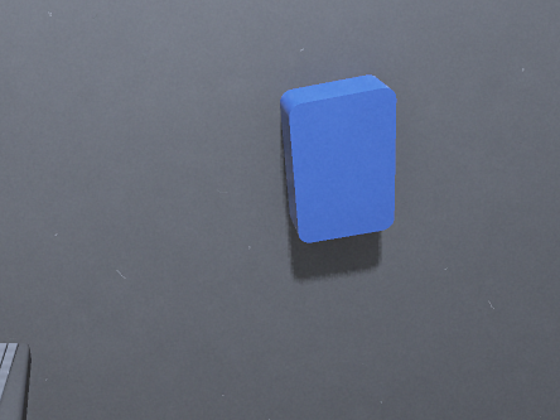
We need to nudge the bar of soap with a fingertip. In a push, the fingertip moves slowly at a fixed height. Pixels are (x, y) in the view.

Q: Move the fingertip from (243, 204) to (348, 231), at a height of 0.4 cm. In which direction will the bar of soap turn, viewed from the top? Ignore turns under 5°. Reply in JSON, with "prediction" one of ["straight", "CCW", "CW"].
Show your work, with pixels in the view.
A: In the view, it goes mostly right.
The center of mass is at (338, 161). Projected to the push's height, it's at (334, 156).
The push's line passes below the center of mass.
Pushing right, below the center of mass, turns it counterclockwise.
Answer: {"prediction": "CCW"}
